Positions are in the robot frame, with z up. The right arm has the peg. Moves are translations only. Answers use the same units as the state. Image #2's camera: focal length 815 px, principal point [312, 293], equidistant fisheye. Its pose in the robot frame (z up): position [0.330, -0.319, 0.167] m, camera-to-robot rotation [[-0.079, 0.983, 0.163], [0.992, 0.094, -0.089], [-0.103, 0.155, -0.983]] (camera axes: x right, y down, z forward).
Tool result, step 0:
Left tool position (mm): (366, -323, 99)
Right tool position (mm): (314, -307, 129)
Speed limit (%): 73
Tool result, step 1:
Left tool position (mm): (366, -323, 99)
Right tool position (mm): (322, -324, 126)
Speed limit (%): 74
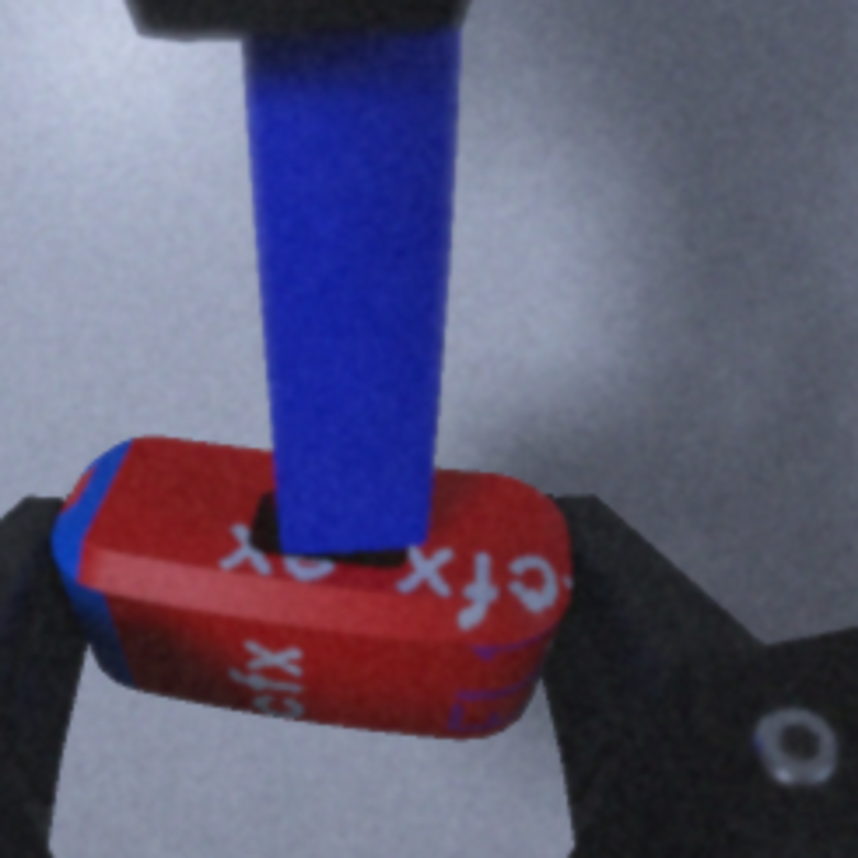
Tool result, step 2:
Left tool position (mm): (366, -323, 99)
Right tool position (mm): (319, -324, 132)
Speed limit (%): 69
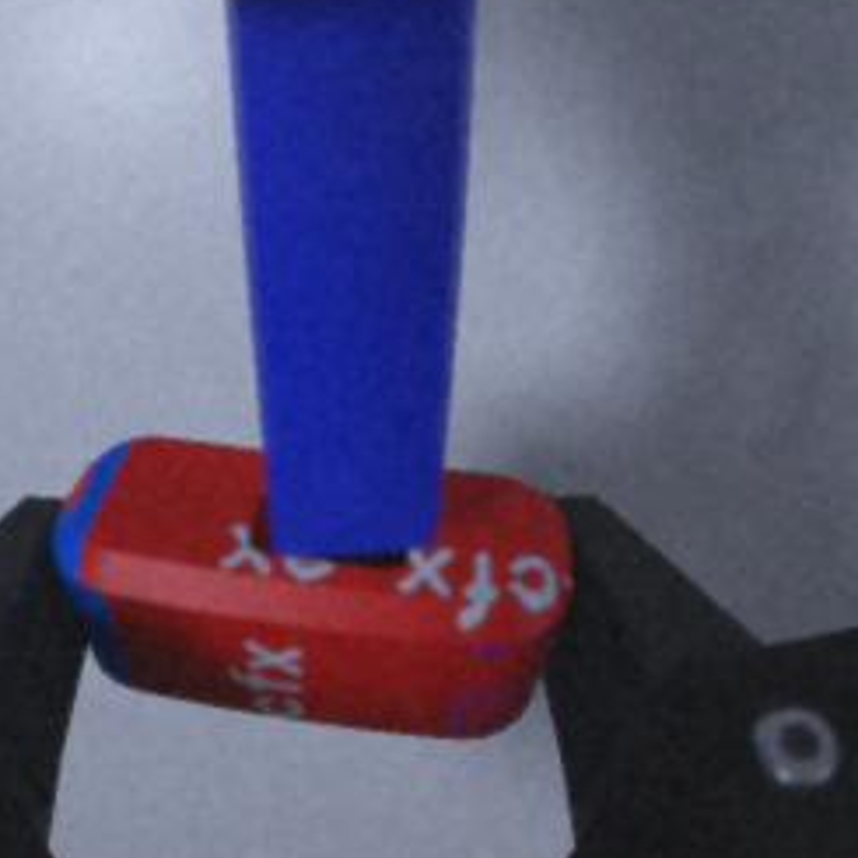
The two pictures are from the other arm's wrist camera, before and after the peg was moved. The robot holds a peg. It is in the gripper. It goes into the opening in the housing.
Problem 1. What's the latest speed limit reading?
69%
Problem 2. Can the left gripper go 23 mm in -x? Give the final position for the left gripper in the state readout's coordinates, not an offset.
(343, -323, 99)
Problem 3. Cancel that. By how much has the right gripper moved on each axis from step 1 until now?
(-3, 0, 6)
